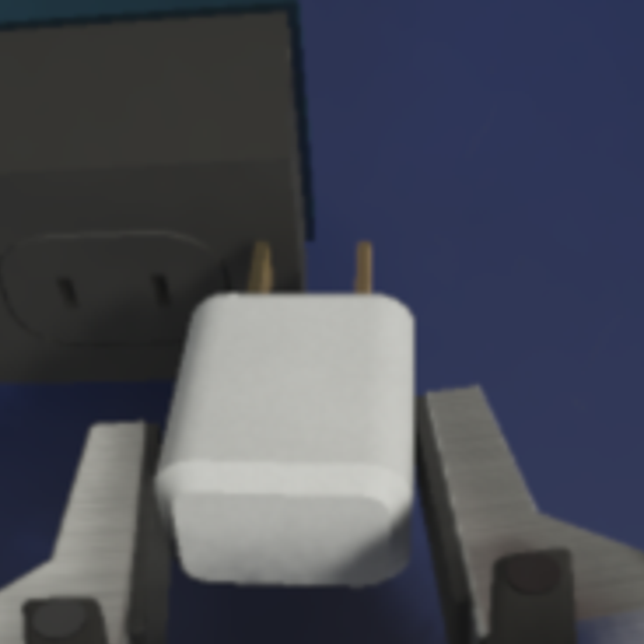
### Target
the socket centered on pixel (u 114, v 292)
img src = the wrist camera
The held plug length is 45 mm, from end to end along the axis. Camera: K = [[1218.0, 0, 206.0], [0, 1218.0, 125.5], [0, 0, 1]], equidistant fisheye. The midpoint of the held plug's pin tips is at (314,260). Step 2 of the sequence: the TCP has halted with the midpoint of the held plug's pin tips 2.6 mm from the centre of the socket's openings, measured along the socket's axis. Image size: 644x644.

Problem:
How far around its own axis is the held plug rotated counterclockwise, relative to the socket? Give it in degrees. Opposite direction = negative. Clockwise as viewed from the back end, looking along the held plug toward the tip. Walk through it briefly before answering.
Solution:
Across its tip, its midline runs from (258,260) to (370,260)
Matched to the socket, that would run from (258,259) to (370,260)
So it's rolled about 0°
Answer: 0
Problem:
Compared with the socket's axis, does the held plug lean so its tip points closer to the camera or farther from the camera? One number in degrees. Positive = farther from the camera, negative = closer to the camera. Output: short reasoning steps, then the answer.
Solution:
If it were straight, the held plug would be seen about 51° from end-on
It's seen about 37° from end-on
Its back end leans 51 - 37 = 14° closer to the camera, so its tip points farther from the camera
Answer: 14
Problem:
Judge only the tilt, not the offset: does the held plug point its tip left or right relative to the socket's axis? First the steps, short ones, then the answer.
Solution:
Tip at (314,260)
30 mm back along its center line: (295,429)
If it were straight, that would be at (320,470)
The difference has a component of 30.5 px left
At about 9.18 px/mm, that's 30.5 / 9.18 = 3.3 mm
Its back end leans asin(3.3 / 30) = 6° that way, so its tip points right
Answer: Right
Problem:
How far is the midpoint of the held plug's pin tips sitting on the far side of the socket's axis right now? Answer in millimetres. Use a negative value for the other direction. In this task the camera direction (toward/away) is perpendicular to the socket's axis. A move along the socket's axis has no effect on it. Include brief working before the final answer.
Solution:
Tip at (314,260), socket at (114,292)
Gap along the axis ≈ 2.6 mm
Pushed straight in, it lands at (313,244)
Its miss has a component of 55.5 px closer to the camera
Scale that way ≈ 4.73 px/mm
Offset = 55.5 / 4.73 = 11.7 mm
Answer: -11.7
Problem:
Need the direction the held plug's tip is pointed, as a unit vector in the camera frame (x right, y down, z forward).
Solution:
[0.14, -0.51, 0.85]
